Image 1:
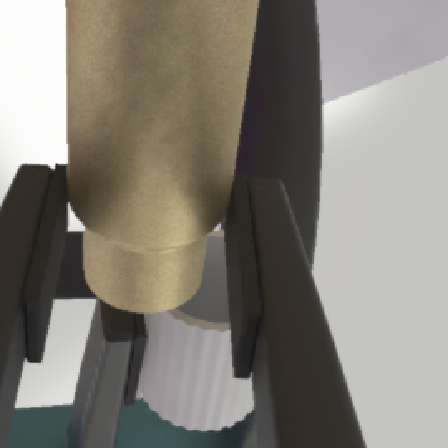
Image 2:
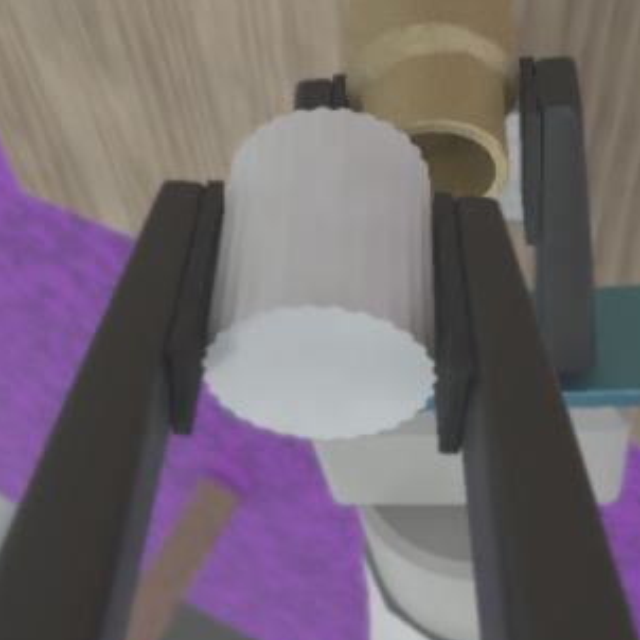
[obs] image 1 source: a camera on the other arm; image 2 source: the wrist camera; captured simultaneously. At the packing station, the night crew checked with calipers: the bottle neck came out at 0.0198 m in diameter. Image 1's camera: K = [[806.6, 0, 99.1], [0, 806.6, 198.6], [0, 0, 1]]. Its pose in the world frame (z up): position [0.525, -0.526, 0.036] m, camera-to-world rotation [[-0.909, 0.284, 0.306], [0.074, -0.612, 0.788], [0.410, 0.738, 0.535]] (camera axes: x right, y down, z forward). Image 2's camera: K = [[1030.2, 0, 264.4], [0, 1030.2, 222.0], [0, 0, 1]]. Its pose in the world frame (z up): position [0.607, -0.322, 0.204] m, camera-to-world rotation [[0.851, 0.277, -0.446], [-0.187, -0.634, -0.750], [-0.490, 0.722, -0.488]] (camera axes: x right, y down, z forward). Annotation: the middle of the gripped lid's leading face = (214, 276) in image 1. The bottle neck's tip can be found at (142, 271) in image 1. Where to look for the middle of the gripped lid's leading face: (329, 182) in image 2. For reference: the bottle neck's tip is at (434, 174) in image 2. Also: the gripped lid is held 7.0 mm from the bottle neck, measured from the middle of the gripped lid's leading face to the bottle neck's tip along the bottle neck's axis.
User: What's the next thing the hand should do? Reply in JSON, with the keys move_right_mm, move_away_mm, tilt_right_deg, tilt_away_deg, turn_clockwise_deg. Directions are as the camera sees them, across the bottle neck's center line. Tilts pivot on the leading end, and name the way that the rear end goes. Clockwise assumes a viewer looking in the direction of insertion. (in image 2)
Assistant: {"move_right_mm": 13.7, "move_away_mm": 5.9, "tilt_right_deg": 0, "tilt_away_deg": 3, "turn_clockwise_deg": 0}

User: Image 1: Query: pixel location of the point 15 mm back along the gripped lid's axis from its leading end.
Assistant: (205, 330)

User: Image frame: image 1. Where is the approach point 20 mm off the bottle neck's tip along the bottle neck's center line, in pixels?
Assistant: (137, 352)

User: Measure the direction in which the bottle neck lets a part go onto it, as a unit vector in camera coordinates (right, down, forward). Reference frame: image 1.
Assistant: [0.01, -0.79, -0.61]

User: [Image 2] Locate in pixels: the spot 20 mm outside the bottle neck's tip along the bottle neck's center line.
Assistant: (438, 295)

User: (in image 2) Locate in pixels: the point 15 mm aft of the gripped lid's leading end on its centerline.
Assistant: (324, 273)

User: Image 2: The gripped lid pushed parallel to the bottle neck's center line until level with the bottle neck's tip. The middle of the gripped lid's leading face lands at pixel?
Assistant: (331, 143)

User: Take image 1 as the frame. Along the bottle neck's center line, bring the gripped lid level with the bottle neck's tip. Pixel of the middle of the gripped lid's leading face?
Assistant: (218, 247)

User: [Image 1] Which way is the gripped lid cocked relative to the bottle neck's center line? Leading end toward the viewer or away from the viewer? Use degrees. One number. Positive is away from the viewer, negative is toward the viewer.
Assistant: -3.1
